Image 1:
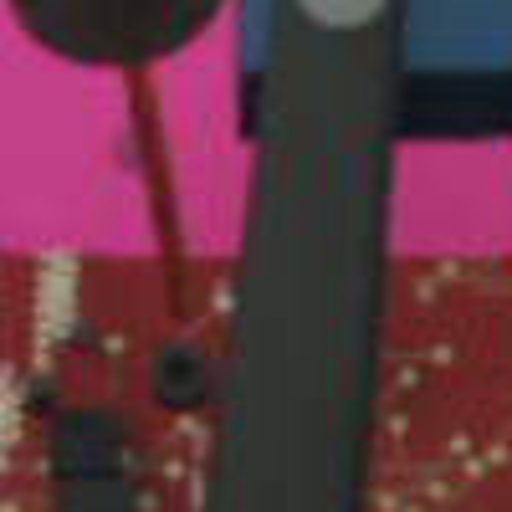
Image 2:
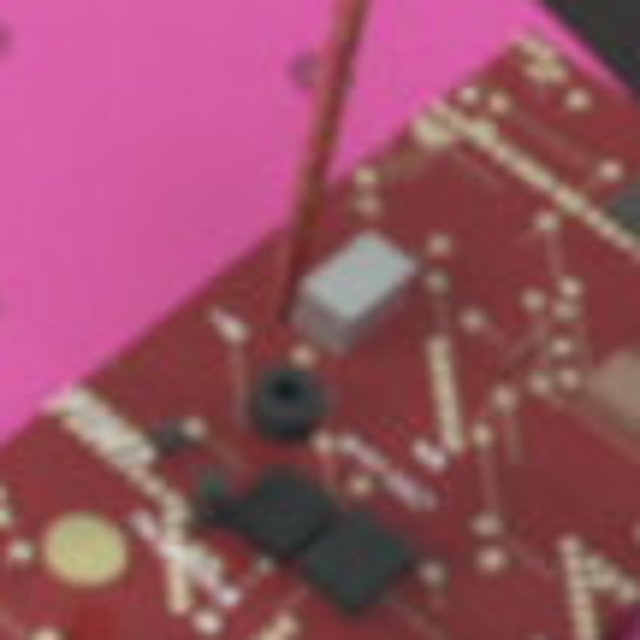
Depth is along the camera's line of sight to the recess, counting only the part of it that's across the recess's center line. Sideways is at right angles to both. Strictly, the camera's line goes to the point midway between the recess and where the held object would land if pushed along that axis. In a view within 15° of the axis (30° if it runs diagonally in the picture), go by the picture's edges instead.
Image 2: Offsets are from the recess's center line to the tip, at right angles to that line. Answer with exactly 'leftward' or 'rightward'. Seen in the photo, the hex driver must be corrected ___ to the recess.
rightward
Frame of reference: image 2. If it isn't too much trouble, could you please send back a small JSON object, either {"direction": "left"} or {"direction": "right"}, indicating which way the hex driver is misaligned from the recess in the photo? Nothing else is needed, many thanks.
{"direction": "left"}
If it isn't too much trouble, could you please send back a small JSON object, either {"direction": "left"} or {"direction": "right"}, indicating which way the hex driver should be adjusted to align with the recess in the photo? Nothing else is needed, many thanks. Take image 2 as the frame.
{"direction": "right"}
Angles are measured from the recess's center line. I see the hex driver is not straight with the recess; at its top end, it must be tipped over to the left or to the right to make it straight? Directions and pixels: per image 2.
It must be tipped to the right.
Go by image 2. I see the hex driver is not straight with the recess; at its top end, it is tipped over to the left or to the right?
It is tipped to the left.
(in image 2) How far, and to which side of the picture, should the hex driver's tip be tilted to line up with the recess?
2° to the left
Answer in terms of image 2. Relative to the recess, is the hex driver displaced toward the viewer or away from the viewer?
Away from the viewer
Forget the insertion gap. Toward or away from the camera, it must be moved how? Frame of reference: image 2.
Toward the camera
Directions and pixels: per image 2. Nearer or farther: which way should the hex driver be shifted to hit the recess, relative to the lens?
Nearer
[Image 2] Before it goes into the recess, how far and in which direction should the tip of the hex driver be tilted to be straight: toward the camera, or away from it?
4° toward the camera
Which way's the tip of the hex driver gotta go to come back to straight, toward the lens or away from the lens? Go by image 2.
Toward
